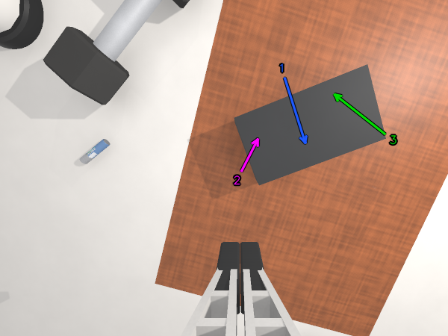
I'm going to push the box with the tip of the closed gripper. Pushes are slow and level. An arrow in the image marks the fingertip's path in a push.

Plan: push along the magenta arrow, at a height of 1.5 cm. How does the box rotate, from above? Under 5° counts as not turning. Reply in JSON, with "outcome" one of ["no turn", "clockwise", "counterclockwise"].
{"outcome": "clockwise"}
